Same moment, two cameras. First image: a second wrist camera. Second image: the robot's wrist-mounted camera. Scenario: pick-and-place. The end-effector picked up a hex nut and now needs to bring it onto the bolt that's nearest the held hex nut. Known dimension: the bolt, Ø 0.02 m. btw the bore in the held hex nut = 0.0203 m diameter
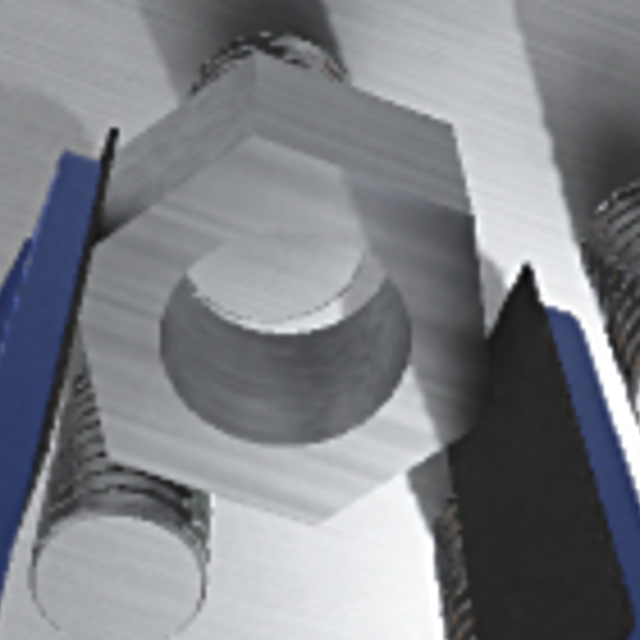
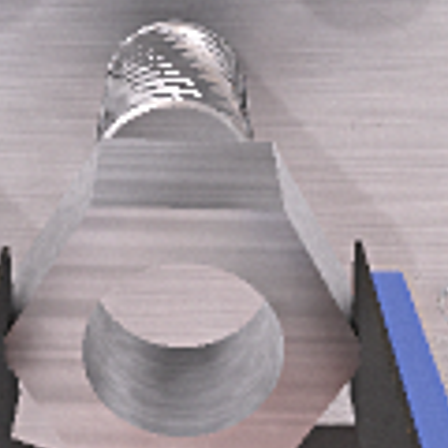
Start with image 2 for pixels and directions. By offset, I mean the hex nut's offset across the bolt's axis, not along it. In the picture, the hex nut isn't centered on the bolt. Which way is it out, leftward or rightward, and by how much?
Rightward, 1 mm
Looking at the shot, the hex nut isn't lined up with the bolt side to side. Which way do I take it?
Left
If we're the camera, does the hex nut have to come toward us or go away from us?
toward us
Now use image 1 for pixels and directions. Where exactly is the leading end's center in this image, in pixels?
x=285, y=236
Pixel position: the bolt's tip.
x=270, y=240
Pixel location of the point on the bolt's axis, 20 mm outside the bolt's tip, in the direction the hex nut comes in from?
x=268, y=356
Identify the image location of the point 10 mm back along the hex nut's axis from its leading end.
x=285, y=295
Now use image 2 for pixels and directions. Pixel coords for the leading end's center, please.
x=182, y=270
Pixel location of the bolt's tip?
x=174, y=176
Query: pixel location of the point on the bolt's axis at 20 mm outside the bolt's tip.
x=173, y=257
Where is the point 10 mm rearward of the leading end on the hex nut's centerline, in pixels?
x=182, y=316
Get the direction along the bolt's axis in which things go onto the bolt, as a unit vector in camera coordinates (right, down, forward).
[-0.01, -0.37, 0.93]
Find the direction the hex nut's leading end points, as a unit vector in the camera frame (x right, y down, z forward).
[-0.01, -0.37, 0.93]
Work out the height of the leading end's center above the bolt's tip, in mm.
11
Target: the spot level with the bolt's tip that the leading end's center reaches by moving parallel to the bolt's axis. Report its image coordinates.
x=182, y=226
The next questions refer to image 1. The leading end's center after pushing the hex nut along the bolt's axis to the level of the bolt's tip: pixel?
x=284, y=181
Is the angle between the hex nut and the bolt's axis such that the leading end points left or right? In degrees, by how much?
0.0°
